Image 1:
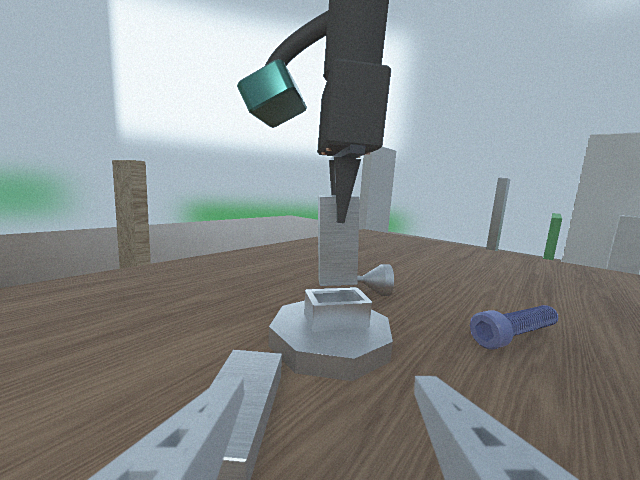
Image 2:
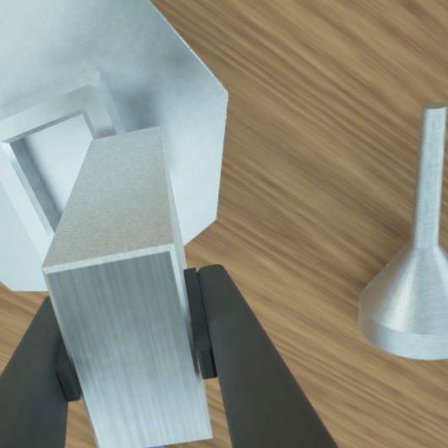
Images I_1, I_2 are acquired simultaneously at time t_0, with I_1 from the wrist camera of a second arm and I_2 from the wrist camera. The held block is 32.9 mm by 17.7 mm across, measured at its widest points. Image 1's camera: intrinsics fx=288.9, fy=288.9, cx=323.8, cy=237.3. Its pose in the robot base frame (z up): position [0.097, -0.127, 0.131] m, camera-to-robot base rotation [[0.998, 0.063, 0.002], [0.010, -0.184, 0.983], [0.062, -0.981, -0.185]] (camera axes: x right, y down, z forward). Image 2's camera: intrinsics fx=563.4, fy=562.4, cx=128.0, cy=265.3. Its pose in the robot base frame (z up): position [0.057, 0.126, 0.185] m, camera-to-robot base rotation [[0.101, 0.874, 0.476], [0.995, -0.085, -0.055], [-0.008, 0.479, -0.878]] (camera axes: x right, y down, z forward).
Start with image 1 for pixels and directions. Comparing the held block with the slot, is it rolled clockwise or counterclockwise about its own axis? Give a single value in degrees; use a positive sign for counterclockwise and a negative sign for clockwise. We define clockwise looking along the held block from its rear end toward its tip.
-9

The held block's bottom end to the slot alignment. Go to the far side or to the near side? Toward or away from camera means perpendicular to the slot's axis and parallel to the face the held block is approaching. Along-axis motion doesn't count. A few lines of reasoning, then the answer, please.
Image 1: tip at x=337, y=282, slot at x=337, y=295
Image 2: tip at x=139, y=193, slot at x=73, y=191
Let g be the gap along the axis, d the offset away from image 1's camera, and s the offset to the right in image 1
s ≈ -1.1 mm
In image 1 it looks 12.1 mm out along the axis: 0.93 g + 0.37 d = 12.1
In image 2 it looks 16.8 mm across the axis (right is positive): 0.95 d + 0.32 s = 16.8
Solving: g = 5.8 mm, d = 18.1 mm
Answer: Near side

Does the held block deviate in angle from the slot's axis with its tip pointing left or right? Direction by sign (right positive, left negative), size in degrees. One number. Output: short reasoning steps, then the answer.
Tip at x=337, y=282
50 mm back along its center line: x=337, y=227
If it were straight, that would be at x=341, y=227
The difference has a component of 3.5 px left
At about 1.15 px/mm, that's 3.5 / 1.15 = 3.0 mm
Its rear end leans asin(3.0 / 50) = 3° that way, so its tip points right
Answer: 3

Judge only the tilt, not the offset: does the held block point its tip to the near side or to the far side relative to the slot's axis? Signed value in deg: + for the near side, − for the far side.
-1

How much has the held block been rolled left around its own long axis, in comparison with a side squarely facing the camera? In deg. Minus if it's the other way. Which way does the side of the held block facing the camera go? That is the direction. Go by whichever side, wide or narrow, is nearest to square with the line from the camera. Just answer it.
-9
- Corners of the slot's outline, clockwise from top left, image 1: x=313, y=291, x=353, y=290, x=362, y=299, x=319, y=302
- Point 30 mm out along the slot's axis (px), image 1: x=340, y=261
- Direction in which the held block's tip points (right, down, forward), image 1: [0.00, 0.98, 0.20]
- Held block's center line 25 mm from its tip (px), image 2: x=137, y=227
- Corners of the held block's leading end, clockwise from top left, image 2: x=94, y=141, x=158, y=128, x=180, y=241, x=121, y=252
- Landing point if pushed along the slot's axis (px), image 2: x=138, y=185
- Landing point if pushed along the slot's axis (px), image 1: x=336, y=288

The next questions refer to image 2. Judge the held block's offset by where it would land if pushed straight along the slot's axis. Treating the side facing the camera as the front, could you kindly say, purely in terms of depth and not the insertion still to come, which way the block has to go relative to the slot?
Toward the back

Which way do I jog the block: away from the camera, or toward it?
away

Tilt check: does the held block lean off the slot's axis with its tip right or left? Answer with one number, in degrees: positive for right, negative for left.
2

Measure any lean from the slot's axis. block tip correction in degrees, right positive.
-2

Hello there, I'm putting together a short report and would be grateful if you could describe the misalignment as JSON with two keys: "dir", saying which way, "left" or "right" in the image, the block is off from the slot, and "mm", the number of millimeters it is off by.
{"dir": "right", "mm": 17.7}

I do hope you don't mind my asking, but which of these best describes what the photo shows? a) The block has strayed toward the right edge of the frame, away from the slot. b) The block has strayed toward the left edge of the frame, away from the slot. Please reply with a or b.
a
